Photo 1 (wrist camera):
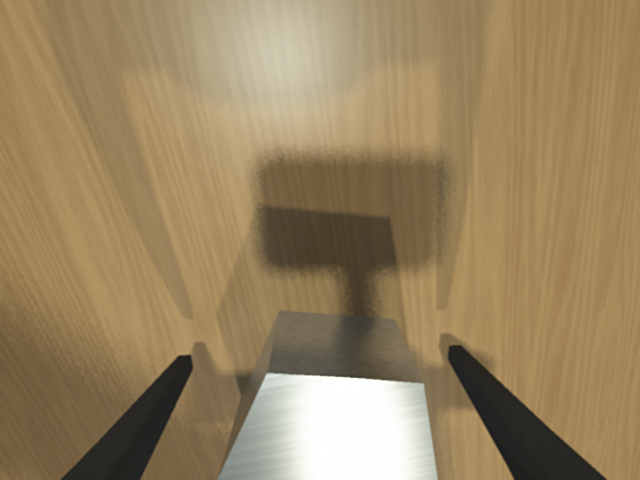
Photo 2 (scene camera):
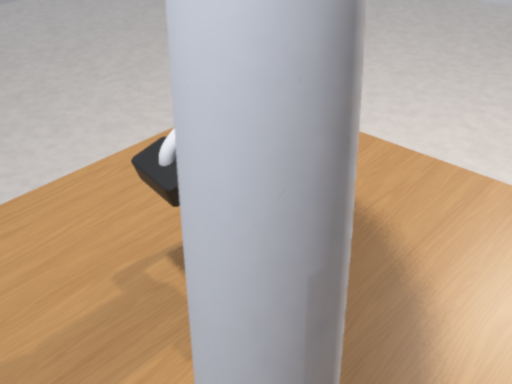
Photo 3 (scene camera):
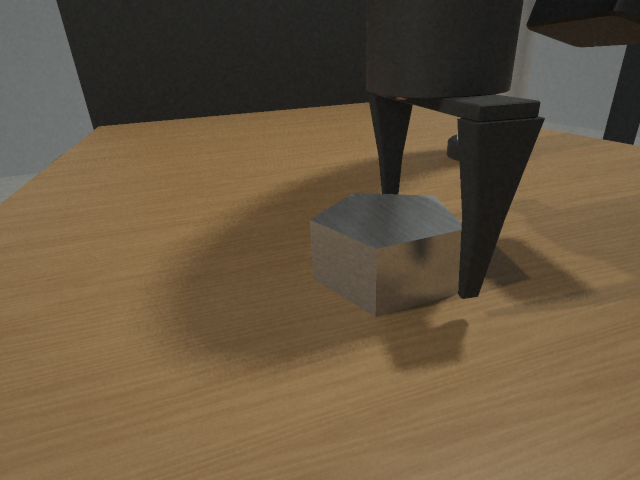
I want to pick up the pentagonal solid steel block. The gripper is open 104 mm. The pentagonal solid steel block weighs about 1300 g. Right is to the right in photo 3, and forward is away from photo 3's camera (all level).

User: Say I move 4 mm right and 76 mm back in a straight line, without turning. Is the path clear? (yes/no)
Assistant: no
